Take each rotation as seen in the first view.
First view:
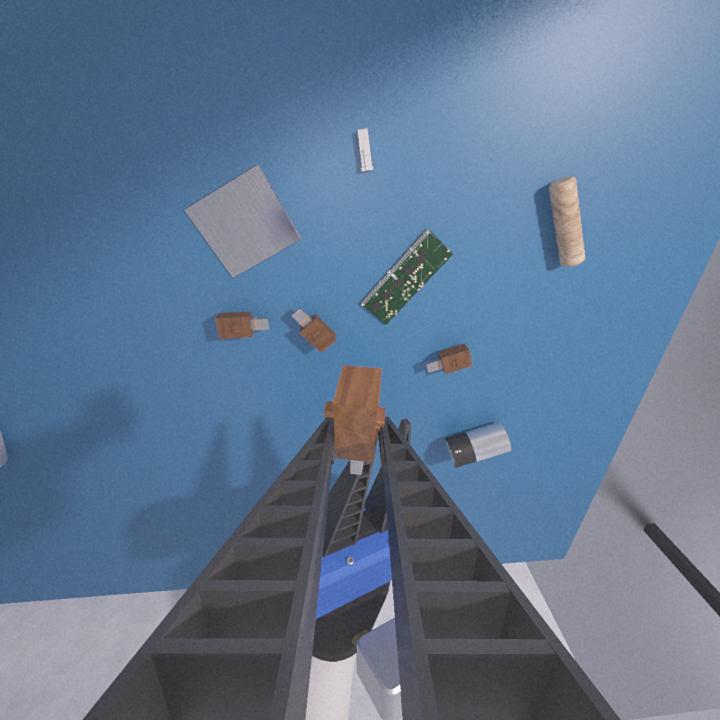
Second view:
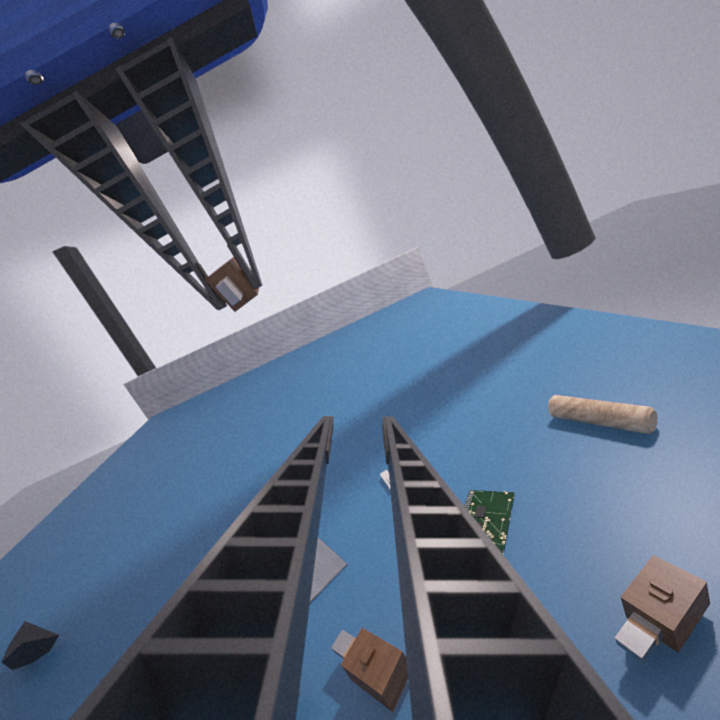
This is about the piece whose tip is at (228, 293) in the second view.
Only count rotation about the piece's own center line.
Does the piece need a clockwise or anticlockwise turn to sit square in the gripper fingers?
Anticlockwise
